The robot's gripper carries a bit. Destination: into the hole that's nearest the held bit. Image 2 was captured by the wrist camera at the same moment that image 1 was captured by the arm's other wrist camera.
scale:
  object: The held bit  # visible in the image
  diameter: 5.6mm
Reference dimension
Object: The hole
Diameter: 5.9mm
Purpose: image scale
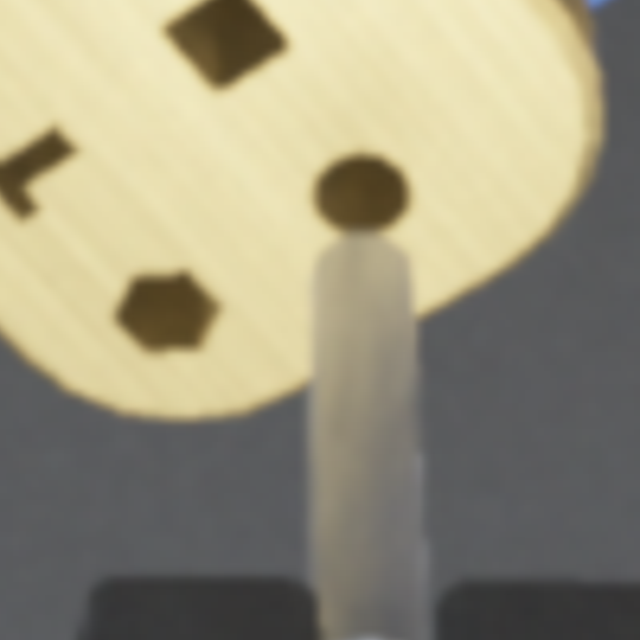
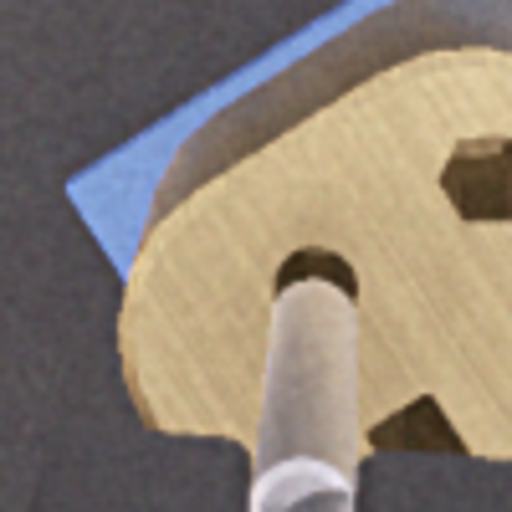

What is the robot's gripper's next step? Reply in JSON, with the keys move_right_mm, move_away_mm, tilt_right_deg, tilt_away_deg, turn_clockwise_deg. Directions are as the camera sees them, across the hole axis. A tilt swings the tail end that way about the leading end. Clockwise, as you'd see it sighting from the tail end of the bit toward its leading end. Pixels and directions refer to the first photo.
{"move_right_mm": 0.0, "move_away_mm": 0.0, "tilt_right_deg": 0, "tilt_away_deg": 0, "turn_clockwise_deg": 0}
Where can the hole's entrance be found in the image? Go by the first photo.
(361, 195)
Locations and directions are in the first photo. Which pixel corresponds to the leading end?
(362, 268)
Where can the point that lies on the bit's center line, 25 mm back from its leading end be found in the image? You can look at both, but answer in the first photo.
(367, 561)
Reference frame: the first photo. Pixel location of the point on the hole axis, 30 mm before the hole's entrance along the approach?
(366, 532)
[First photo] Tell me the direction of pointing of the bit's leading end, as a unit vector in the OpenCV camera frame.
[0.02, -0.64, 0.77]
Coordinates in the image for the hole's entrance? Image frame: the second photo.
(315, 288)
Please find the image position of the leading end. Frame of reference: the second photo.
(313, 319)
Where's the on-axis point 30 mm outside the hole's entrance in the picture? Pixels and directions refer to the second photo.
(307, 438)
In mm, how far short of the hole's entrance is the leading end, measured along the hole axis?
7 mm
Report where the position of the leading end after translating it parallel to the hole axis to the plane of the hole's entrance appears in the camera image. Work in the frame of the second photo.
(315, 288)
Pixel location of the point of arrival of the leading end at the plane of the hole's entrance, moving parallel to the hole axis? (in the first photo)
(361, 195)
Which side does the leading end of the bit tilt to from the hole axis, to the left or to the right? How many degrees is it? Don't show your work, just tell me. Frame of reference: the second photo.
0°
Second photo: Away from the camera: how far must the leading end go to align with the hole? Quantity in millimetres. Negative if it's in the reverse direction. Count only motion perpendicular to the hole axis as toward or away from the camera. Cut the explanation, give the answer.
0
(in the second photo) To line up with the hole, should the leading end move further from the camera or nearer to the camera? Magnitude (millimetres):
0 mm
